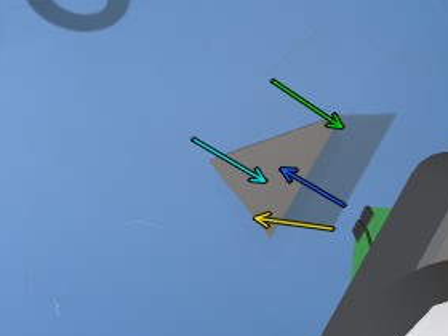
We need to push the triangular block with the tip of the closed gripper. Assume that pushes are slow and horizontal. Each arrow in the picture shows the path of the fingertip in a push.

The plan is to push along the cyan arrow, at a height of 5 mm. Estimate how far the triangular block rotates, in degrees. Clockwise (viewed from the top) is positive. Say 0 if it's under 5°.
-27
